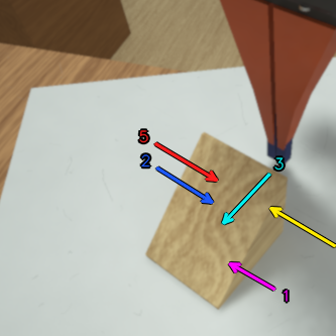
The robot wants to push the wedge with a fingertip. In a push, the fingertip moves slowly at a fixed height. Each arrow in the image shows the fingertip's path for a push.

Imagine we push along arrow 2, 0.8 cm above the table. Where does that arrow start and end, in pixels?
From (157, 168) to (211, 201)

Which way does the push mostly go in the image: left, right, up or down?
right

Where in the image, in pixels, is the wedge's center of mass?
(223, 217)

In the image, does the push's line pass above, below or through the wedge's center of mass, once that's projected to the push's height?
Above it

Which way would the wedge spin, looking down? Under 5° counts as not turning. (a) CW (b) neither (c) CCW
a
